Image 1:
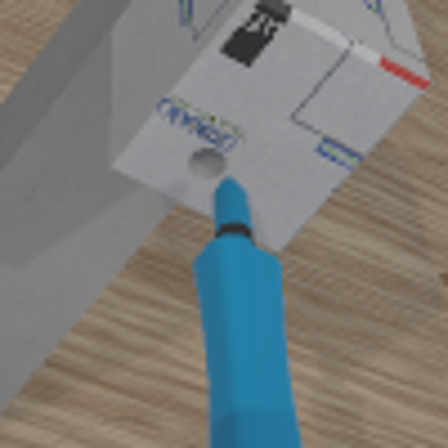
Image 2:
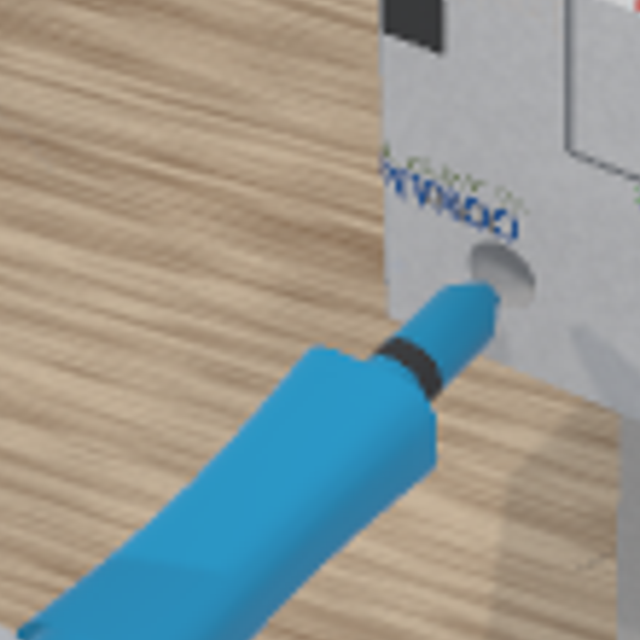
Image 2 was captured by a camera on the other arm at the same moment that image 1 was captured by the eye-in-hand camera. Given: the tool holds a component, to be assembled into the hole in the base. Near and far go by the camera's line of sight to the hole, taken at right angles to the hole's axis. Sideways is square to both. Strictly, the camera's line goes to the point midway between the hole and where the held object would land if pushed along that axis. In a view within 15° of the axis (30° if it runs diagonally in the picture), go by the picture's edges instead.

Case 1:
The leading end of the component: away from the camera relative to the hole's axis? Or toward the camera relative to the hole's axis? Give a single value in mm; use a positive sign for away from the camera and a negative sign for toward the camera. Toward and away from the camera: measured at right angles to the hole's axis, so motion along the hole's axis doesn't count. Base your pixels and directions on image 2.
-2.4
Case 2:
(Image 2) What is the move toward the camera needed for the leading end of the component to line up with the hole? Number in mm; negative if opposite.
-2.4
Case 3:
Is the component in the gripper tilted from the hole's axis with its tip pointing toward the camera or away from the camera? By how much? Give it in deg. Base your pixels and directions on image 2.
Away, 0.4°
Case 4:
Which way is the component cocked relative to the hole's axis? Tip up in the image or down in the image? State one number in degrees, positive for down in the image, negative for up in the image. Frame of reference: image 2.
-0.5
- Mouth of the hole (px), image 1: (207, 163)
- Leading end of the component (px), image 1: (228, 183)
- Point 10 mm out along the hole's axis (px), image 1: (212, 229)
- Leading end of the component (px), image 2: (485, 294)
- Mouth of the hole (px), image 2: (502, 275)
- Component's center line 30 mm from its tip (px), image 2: (177, 603)
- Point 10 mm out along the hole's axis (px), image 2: (405, 369)
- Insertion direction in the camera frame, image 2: [0.50, -0.48, 0.72]
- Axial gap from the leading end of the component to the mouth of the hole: 3.9 mm
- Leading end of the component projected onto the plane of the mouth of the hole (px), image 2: (523, 258)
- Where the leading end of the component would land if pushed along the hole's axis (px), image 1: (226, 158)
